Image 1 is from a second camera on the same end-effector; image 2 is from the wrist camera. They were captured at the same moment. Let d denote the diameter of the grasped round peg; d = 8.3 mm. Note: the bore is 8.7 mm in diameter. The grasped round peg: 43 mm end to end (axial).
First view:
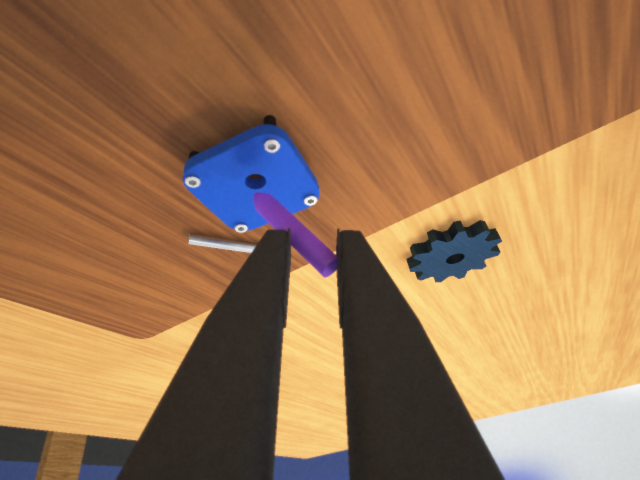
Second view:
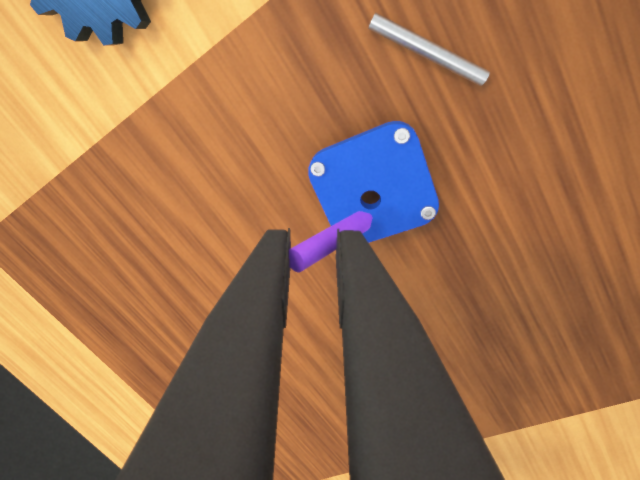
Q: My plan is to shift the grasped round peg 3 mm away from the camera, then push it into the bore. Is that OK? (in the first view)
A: Not yet. Swing the grasped round peg's back end 33 degrees left and 4 degrees away from the camera, pivoting on its tip. Then make that move, and guide it straight in.
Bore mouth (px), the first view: (255, 181)
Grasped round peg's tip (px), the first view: (256, 195)
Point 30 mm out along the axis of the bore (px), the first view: (258, 240)
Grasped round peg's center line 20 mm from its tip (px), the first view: (288, 226)
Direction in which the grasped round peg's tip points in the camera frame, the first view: [-0.64, -0.60, 0.47]
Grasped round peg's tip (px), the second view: (369, 217)
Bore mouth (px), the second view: (370, 200)
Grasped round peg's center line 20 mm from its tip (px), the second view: (338, 235)
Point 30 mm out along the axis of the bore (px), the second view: (370, 232)
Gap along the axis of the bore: 11 mm
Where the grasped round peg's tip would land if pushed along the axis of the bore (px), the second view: (369, 206)
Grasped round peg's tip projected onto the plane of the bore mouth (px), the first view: (255, 176)
